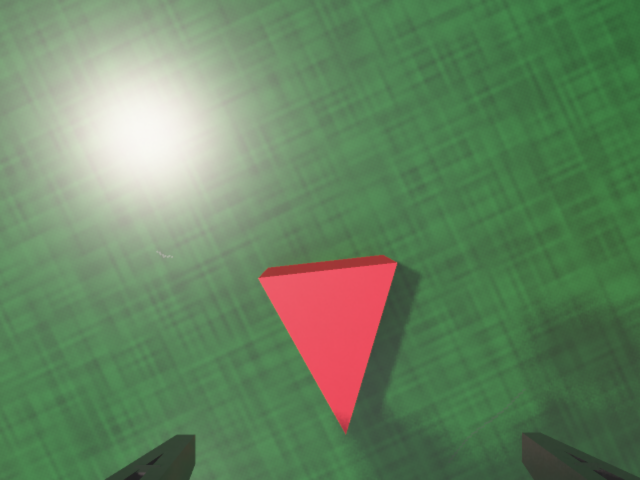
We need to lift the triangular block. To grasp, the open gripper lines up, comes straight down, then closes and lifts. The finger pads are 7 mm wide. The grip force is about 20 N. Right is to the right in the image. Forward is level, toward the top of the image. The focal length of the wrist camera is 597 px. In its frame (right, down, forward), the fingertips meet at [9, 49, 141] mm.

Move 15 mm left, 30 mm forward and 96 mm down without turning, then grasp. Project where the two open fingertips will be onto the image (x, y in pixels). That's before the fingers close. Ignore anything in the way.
[206, 279] and [401, 278]

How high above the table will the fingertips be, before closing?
20 mm

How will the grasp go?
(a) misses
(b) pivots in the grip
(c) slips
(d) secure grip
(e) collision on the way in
d
